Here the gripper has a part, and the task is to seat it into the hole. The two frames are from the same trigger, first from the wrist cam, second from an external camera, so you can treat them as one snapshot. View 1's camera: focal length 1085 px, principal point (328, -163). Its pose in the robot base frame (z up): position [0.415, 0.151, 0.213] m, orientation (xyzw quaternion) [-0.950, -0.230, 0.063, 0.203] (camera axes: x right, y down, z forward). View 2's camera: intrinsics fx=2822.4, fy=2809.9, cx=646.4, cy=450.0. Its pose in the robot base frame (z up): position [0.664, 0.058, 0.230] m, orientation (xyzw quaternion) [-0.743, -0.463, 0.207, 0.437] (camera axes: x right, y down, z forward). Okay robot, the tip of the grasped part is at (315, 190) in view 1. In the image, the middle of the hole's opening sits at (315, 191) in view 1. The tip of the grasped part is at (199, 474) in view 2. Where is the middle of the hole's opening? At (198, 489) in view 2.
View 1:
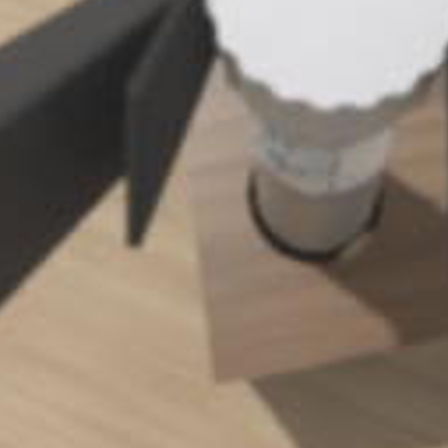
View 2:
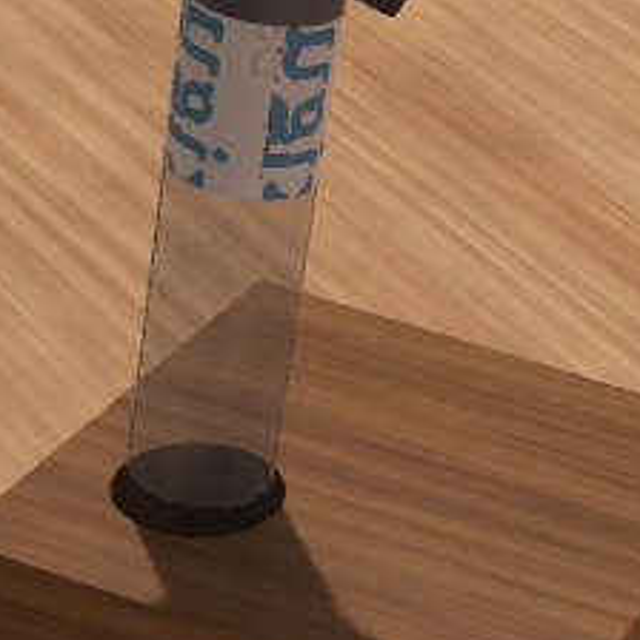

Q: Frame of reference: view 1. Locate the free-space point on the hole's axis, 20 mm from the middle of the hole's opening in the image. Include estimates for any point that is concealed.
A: (309, 174)
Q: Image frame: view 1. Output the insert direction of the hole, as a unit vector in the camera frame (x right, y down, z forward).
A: [0.03, 0.41, 0.91]
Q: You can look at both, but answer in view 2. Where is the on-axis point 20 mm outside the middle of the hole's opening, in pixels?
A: (200, 345)
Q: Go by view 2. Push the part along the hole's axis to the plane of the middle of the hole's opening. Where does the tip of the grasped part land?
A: (198, 489)
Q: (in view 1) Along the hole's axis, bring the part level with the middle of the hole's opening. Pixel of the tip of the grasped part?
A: (316, 192)
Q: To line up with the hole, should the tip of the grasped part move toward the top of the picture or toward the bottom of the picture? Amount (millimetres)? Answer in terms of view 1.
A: Up, 0.1 mm
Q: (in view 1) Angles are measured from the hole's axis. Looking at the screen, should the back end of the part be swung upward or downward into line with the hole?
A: downward
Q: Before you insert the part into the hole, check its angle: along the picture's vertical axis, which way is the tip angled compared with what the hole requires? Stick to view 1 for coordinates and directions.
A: Down
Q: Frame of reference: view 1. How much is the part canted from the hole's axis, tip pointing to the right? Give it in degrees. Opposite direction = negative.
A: -3
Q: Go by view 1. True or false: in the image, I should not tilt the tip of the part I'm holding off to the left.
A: True
